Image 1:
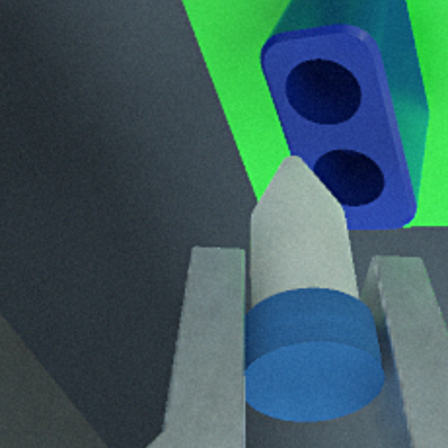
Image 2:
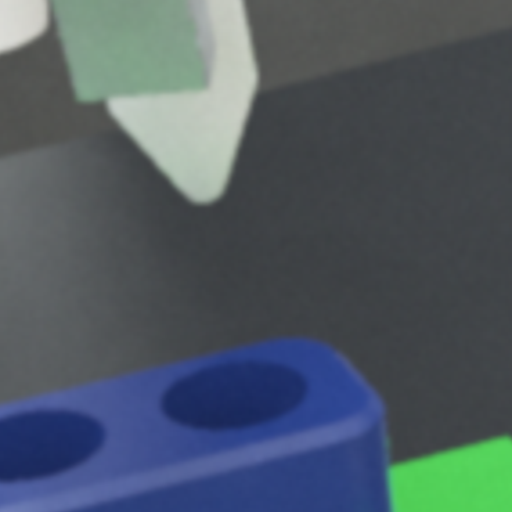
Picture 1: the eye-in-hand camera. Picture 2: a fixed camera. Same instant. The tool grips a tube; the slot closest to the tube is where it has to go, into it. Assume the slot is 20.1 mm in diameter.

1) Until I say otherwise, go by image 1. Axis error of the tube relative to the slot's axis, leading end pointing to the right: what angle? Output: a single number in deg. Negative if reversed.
-17.9
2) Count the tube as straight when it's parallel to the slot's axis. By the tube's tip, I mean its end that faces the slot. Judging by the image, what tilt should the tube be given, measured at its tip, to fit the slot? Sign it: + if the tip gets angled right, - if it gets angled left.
17.9°
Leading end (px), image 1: [292, 163]
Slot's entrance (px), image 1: [322, 92]
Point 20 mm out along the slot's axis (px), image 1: [305, 138]
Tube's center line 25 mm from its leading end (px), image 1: [300, 253]
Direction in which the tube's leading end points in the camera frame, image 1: [-0.04, -0.57, 0.82]
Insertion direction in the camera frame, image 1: [0.27, -0.51, 0.82]
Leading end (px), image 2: [204, 190]
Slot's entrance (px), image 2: [233, 394]
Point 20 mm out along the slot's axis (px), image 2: [215, 257]
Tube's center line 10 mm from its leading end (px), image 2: [191, 130]
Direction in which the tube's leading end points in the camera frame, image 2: [0.16, 0.81, 0.56]
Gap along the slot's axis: 0.0292 m
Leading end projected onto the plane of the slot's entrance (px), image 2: [231, 392]
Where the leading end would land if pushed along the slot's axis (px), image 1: [320, 93]
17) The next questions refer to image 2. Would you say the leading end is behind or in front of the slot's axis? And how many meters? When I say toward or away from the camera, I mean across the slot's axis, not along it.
0.0007 m behind
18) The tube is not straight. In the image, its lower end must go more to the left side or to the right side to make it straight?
left
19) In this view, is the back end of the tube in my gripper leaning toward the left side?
Yes
